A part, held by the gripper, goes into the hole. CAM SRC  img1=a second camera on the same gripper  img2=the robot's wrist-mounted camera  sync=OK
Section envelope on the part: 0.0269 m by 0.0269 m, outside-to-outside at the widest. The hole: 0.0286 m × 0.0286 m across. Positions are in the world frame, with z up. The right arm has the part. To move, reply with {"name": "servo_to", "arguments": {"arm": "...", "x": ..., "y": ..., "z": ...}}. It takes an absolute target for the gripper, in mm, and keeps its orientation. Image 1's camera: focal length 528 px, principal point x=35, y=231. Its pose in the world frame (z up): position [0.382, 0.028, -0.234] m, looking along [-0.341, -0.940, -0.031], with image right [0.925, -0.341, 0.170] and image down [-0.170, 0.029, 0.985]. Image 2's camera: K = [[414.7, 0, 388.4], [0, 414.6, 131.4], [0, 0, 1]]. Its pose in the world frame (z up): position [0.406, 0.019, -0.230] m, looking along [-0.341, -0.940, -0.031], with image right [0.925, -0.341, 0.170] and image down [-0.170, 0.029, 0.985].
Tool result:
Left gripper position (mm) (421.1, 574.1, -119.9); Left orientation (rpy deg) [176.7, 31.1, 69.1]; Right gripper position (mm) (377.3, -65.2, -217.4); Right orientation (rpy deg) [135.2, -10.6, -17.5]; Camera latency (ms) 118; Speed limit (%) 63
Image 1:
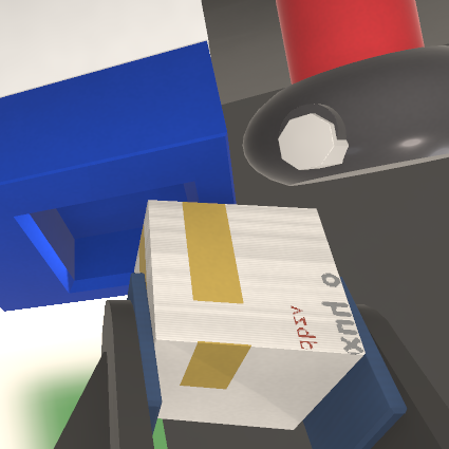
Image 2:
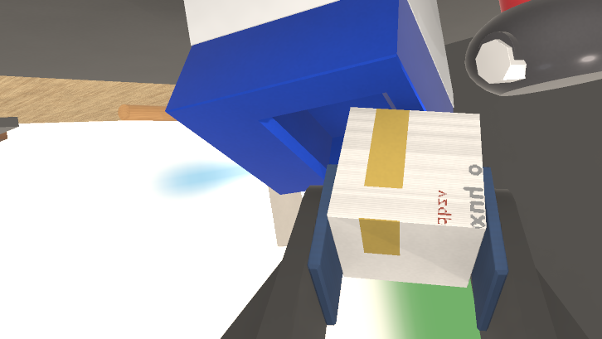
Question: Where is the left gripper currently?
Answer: (421.1, 574.1, -119.9)

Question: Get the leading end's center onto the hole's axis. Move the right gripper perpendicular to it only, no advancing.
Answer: {"name": "servo_to", "arguments": {"arm": "right", "x": 360.6, "y": -64.8, "z": -217.4}}
